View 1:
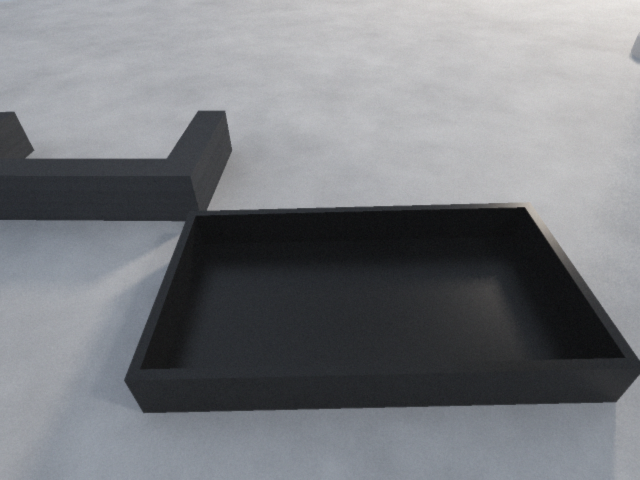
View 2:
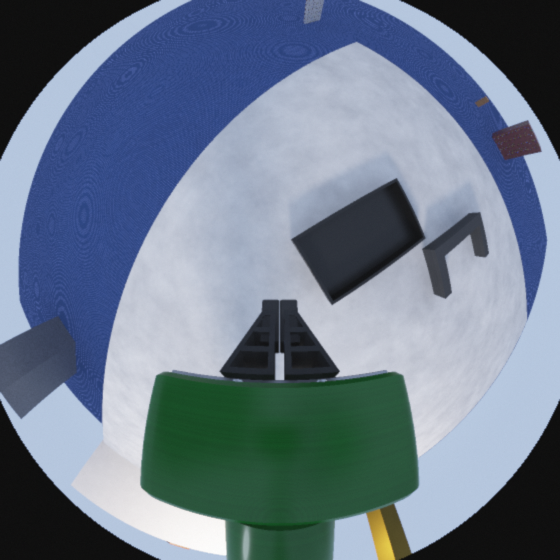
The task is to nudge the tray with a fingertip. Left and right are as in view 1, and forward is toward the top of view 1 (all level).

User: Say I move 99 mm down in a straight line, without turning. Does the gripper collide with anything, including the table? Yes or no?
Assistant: No
